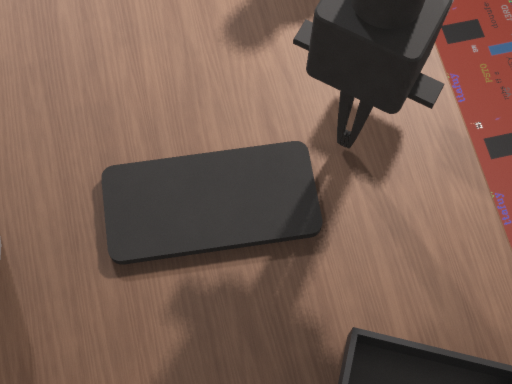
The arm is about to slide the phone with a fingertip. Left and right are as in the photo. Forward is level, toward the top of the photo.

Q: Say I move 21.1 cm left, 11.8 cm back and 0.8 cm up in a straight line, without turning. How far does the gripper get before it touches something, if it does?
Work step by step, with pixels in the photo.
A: Path of the gripper's tip: [344, 143] to [55, 287]
Height above the table: 0.5 cm to 1.3 cm
After 2.5 cm, a finger hits the phone at [309, 155].
Answer: About 2.5 cm
